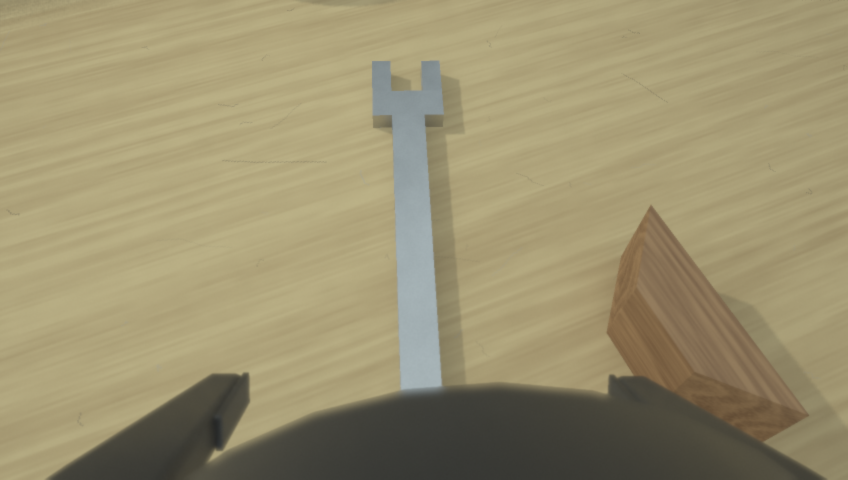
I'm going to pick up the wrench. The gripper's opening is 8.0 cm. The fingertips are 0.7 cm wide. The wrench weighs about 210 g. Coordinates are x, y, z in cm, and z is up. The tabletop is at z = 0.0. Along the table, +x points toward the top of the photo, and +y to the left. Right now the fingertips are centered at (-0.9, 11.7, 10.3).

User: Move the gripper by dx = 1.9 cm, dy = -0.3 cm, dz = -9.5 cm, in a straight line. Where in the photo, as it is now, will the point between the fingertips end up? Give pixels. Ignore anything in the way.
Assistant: (426, 424)

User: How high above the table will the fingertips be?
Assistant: 0.8 cm

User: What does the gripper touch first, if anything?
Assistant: Nothing
